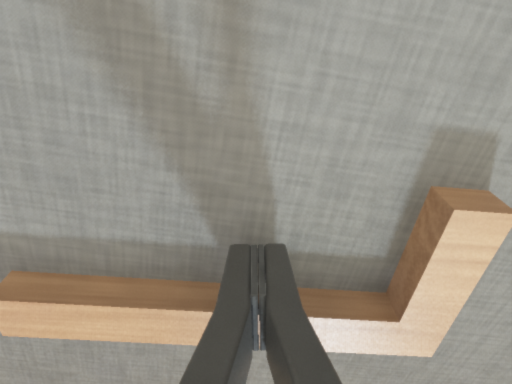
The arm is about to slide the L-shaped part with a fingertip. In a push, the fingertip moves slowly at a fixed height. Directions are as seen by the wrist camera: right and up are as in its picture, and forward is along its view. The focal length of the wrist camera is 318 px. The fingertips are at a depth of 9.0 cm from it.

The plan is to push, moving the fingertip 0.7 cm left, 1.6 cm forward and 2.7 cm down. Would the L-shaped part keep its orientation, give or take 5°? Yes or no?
No
